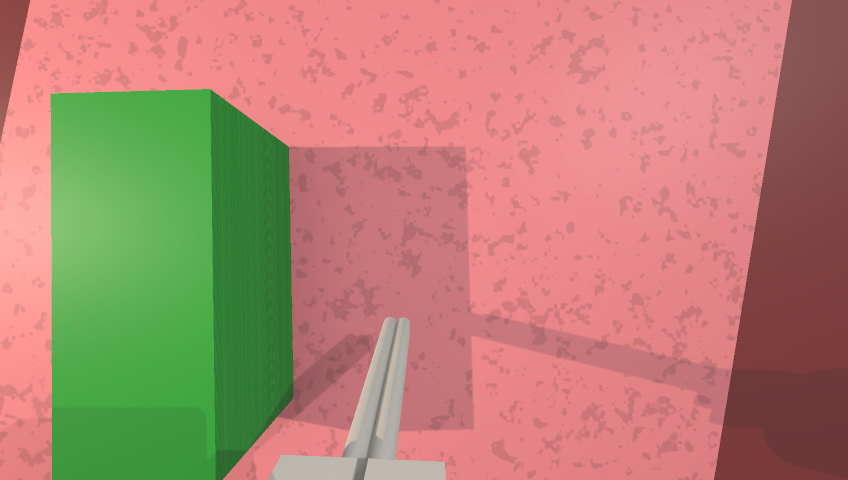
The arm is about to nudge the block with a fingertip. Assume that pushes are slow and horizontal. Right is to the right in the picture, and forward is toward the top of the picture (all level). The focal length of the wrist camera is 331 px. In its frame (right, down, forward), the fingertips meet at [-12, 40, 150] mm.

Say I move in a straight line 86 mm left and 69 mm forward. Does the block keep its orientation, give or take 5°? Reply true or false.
false

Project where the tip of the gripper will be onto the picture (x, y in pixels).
[210, 175]

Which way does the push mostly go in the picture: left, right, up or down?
left

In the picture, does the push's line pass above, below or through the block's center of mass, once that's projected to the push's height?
Above it

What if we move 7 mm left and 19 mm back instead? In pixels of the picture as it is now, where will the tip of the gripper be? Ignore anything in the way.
[380, 368]

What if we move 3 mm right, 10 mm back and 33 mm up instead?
[399, 377]
